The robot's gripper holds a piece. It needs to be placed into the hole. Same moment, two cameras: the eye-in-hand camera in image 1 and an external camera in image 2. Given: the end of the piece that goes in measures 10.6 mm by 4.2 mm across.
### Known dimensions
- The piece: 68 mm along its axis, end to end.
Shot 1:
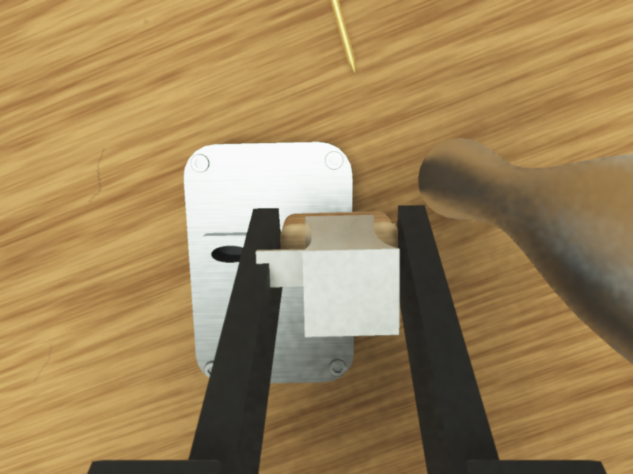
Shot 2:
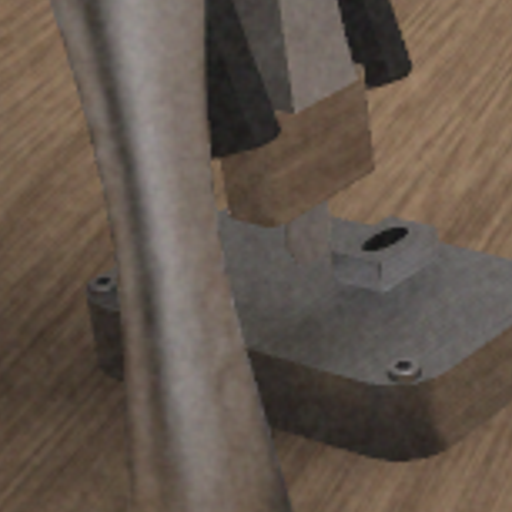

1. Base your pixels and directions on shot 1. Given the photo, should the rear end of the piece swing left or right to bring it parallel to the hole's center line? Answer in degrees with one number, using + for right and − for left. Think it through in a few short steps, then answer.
Tip at [334, 226]
50 mm back along its center line: [345, 267]
If it were straight, that would be at [338, 268]
The difference has a component of 6.1 px right
At about 5.0 px/mm, that's 6.1 / 5.0 = 1.2 mm
Its rear end leans asin(1.2 / 50) = 1° that way, so its tip points left
Answer: -1
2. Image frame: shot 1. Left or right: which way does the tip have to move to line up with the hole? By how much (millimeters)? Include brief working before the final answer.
Tip at [334, 226], hole at [230, 254]
Gap along the axis ≈ 11.8 mm
Pushed straight in, it lands at [333, 220]
Its miss has a component of 104.2 px right
Scale that way ≈ 3.23 px/mm
Offset = 104.2 / 3.23 = 32.3 mm
Answer: Left, 32.3 mm
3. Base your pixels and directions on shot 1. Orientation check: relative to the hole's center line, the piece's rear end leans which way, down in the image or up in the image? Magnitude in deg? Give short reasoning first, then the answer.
Tip at [334, 226]
50 mm back along its center line: [345, 267]
If it were straight, that would be at [338, 268]
The difference has a component of 0.2 px up in the image
At about 4.85 px/mm, that's 0.2 / 4.85 = 0.0 mm
Its rear end leans asin(0.0 / 50) = 0° that way
Answer: 0°
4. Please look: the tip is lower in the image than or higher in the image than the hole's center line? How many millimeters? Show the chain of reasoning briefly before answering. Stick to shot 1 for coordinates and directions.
Tip at [334, 226], hole at [230, 254]
Gap along the axis ≈ 11.8 mm
Pushed straight in, it lands at [333, 220]
Its miss has a component of 34.5 px up in the image
Scale that way ≈ 3.17 px/mm
Offset = 34.5 / 3.17 = 10.9 mm
Answer: Higher, 10.9 mm
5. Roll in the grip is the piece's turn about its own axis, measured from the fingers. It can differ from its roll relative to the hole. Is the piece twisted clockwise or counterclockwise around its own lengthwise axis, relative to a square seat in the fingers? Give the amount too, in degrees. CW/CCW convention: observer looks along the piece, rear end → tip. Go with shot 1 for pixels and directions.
0°
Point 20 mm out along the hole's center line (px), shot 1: [218, 269]
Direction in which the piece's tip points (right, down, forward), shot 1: [-0.01, -0.19, 0.98]
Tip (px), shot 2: [311, 256]
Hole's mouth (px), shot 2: [385, 239]
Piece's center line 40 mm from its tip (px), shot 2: [280, 21]
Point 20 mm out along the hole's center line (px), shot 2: [375, 135]
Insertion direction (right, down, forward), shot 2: [0.03, 0.82, 0.57]
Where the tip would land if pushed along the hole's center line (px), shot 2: [318, 319]
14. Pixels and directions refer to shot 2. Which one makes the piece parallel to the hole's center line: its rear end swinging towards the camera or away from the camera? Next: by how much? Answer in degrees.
Away, 1°
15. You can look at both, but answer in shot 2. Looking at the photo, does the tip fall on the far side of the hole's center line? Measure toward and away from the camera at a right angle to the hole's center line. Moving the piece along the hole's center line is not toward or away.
No
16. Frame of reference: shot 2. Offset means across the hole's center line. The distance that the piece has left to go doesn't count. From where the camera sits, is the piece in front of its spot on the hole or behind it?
in front
